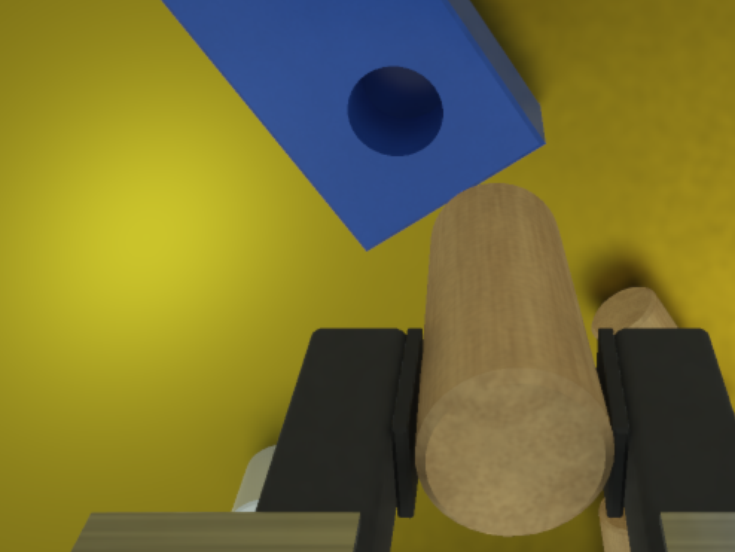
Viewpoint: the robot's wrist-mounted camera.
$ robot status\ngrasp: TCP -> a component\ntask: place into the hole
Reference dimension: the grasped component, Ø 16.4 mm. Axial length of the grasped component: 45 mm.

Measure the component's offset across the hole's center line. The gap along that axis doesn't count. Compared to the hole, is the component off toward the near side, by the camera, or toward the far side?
Toward the near side, 5 mm.
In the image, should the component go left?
Yes
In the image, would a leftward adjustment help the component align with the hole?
Yes
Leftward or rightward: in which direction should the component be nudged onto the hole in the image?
Leftward
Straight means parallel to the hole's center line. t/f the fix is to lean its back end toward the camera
false
